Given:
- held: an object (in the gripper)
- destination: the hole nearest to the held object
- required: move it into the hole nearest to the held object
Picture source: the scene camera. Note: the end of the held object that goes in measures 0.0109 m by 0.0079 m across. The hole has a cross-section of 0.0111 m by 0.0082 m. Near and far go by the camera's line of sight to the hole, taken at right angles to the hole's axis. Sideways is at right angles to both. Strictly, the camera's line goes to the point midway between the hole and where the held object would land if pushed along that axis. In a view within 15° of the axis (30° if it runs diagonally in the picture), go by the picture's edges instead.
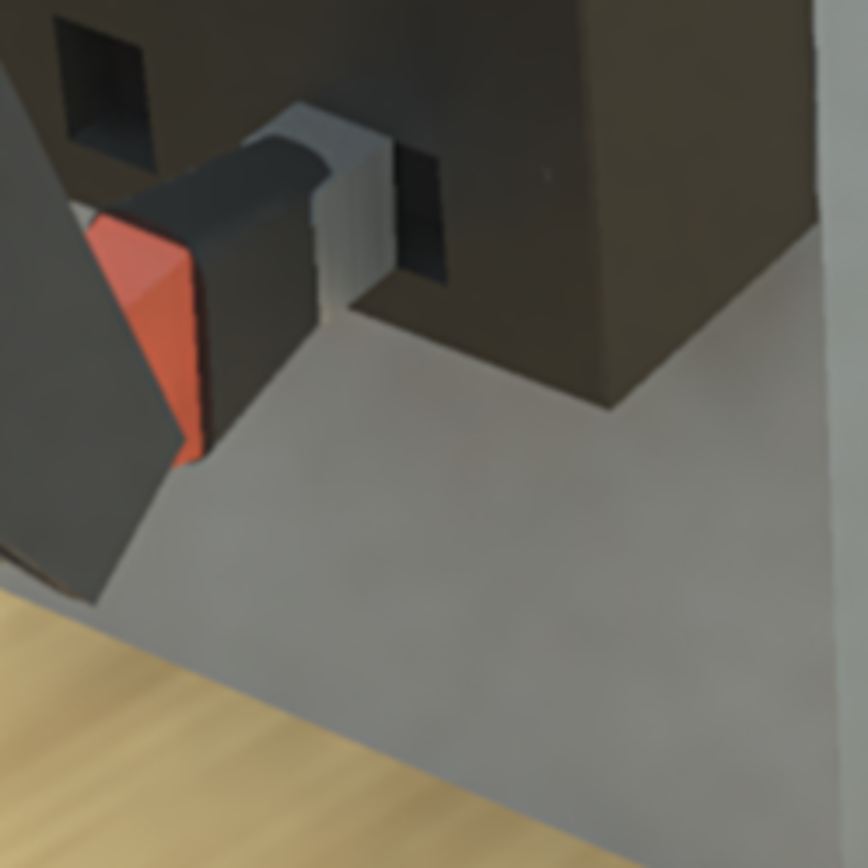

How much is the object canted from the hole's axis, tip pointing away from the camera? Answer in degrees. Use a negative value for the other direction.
1.5

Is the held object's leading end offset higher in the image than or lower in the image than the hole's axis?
Higher

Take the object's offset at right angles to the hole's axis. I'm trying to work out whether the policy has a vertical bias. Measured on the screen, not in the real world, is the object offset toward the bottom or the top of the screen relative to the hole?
Top

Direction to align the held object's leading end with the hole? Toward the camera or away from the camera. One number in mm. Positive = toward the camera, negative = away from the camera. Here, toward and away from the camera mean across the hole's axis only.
2.0

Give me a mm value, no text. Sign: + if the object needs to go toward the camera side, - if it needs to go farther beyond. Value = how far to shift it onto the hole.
2.0

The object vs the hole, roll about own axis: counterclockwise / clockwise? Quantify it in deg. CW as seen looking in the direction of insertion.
1.7° clockwise

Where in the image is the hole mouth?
x=396, y=204

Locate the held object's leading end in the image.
x=349, y=182

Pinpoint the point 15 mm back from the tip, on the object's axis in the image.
x=214, y=287

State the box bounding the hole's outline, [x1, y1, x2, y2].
[342, 121, 448, 287]

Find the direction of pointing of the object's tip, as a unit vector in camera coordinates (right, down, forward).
[0.52, -0.47, 0.71]

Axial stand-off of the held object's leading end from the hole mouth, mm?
0.3 mm

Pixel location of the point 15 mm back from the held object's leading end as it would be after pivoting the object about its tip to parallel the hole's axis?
x=214, y=293

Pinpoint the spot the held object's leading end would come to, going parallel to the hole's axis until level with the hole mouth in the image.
x=352, y=180

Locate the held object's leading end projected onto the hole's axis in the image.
x=393, y=207
